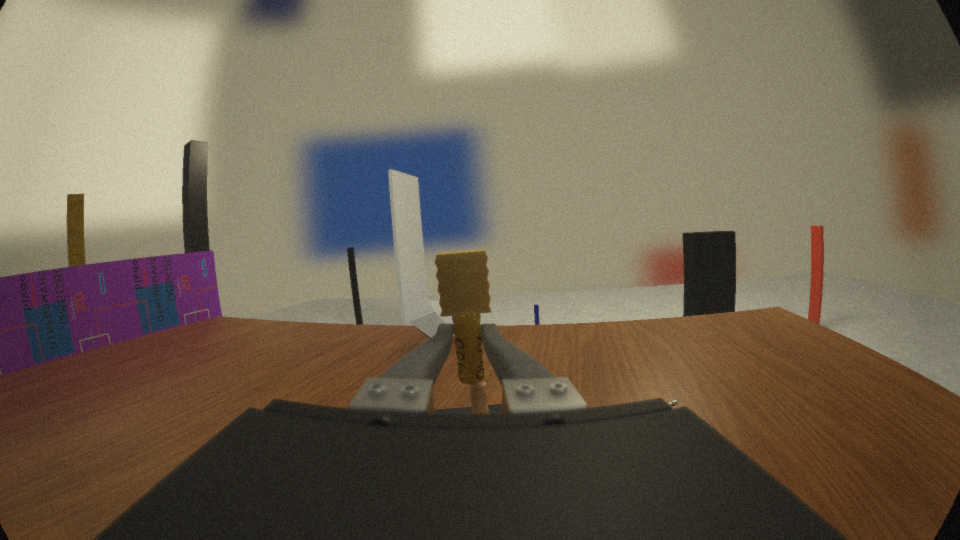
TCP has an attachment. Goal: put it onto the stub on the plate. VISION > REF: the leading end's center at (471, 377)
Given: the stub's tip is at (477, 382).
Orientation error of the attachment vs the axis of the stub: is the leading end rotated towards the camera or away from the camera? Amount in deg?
Away, 6°
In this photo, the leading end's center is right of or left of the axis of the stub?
Left
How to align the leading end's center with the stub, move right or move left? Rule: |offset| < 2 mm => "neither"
Right
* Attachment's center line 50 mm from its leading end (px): (463, 287)
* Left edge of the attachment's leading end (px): (458, 379)
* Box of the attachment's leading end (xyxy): [458, 371, 485, 384]
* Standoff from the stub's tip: 3.5 mm
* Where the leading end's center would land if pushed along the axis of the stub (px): (472, 383)
